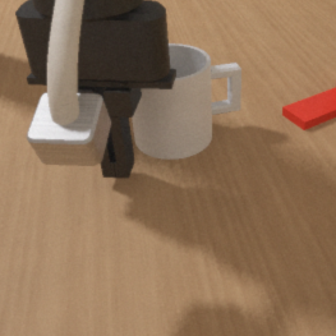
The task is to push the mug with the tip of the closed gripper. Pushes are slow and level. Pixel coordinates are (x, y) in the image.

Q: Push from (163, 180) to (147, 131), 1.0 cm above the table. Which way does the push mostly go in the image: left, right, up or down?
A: up

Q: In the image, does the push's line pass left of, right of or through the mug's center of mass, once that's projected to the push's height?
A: Left of it

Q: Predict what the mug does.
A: It slides, and turns clockwise by about 30° (seen from above).
